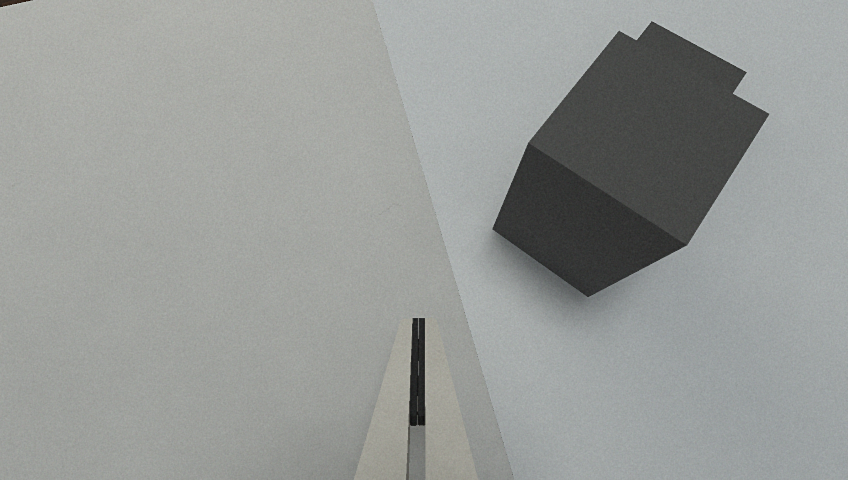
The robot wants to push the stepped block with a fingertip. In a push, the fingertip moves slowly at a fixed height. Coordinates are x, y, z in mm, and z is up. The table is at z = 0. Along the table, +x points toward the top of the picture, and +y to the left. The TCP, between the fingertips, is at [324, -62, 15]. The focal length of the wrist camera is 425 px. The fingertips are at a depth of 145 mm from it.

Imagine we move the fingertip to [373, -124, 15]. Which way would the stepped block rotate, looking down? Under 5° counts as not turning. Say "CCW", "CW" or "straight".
straight
